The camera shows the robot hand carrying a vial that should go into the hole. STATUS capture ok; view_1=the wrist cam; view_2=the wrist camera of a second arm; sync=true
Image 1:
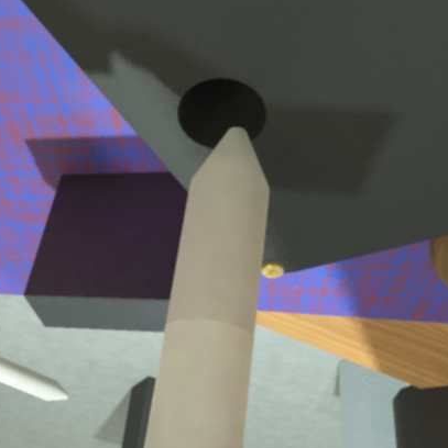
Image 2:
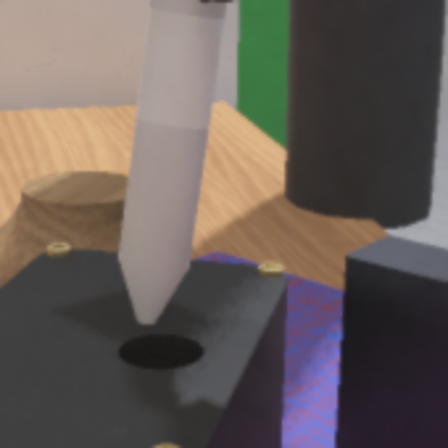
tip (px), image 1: (237, 133)
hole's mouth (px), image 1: (221, 116)
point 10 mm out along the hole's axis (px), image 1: (217, 148)
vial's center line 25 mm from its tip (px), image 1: (222, 236)
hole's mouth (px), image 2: (161, 351)
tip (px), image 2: (146, 321)
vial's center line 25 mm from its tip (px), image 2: (160, 213)
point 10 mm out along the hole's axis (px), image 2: (161, 310)
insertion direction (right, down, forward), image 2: [-0.01, 0.94, 0.35]
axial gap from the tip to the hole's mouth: 6.4 mm
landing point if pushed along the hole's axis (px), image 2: (146, 347)
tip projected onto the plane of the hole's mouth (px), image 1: (239, 113)
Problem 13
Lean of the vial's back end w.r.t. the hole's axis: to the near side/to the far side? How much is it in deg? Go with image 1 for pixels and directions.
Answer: 8° to the far side
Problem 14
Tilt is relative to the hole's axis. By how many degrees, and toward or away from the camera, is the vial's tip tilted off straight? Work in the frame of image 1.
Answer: 8 degrees, toward the camera.
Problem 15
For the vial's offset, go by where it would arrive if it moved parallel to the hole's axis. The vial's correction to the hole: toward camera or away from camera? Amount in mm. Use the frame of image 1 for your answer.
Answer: Away from camera, 1.2 mm.
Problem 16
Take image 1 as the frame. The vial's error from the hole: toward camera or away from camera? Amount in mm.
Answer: Toward camera, 1.2 mm.
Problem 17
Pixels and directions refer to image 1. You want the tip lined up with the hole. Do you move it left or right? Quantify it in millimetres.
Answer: 3.7 mm left
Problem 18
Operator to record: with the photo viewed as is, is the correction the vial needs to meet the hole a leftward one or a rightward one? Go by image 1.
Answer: Leftward
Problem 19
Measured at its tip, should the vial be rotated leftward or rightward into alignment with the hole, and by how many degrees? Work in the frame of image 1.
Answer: Leftward, 2°
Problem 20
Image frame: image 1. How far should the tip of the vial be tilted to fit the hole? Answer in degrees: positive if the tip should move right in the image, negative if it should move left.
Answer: -2°
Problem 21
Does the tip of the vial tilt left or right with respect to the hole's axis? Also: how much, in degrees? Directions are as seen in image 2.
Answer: 8° left
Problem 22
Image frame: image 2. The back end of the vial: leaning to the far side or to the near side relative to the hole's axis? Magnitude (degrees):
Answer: 4° to the far side
